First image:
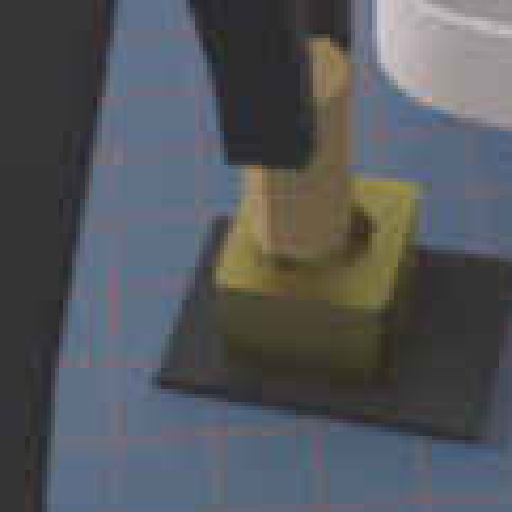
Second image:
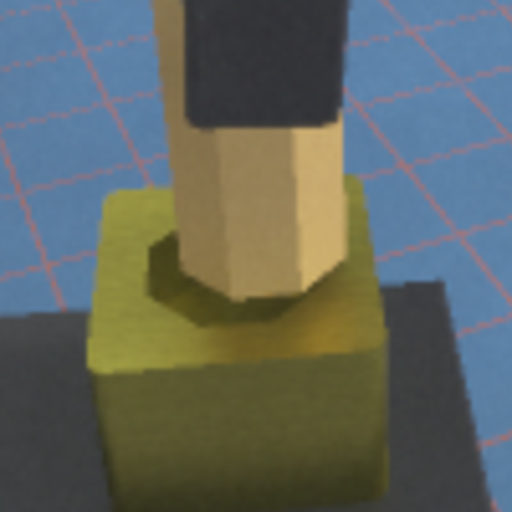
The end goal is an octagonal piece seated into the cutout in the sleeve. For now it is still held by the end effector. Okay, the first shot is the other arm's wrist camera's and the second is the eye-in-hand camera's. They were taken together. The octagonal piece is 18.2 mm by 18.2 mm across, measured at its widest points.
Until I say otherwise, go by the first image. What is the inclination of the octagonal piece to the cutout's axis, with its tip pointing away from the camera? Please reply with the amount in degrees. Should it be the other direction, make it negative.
0

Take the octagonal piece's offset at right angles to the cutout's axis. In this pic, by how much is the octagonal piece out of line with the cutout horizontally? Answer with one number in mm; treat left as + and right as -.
+3 mm

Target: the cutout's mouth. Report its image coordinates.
(317, 233)

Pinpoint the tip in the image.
(300, 224)

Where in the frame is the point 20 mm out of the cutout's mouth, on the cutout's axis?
(316, 153)

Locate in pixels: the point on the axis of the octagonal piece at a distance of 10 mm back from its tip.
(299, 185)

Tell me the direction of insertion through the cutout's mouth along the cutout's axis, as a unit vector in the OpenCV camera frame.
[0.10, 0.56, 0.82]

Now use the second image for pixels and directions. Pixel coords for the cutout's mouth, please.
(235, 263)

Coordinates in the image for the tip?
(263, 247)

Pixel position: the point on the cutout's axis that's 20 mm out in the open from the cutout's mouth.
(223, 118)

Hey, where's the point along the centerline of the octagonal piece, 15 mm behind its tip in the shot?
(255, 139)

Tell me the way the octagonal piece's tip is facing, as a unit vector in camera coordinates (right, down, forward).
[0.00, 0.85, 0.52]

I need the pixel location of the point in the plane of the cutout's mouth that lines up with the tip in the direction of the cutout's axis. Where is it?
(264, 260)

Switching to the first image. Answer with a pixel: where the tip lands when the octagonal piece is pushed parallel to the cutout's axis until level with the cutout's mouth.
(300, 231)
